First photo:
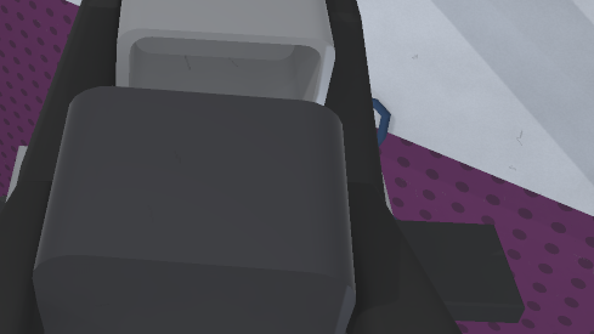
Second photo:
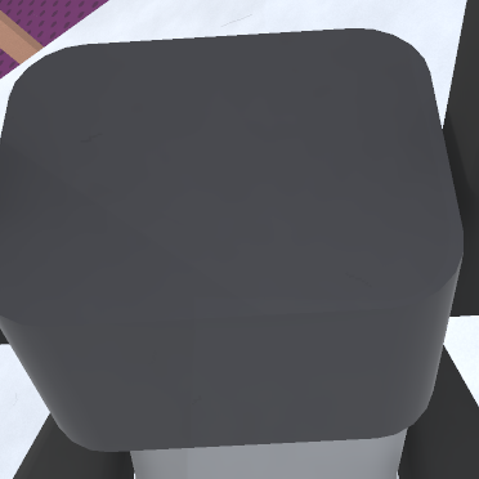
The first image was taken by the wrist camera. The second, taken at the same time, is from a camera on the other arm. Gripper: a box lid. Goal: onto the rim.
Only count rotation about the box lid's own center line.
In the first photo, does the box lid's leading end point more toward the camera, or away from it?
Away
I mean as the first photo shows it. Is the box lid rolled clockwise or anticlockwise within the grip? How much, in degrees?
2° clockwise
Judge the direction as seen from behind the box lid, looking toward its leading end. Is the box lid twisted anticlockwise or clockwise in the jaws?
Clockwise
